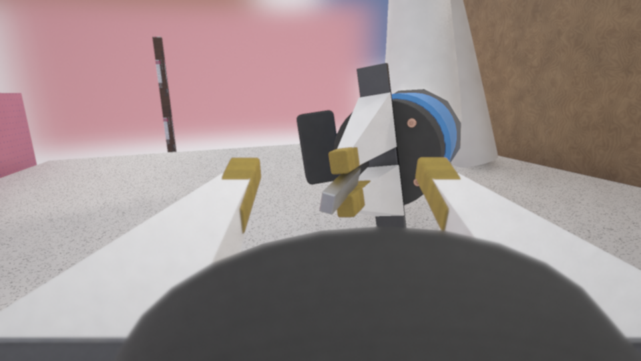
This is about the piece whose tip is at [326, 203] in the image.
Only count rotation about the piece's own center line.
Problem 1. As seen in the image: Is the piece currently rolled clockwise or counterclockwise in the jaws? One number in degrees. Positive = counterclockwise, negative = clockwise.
-20

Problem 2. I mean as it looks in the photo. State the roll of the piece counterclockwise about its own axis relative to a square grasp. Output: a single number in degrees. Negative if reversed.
-20

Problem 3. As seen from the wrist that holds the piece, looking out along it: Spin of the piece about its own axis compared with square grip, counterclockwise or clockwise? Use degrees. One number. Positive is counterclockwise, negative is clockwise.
20
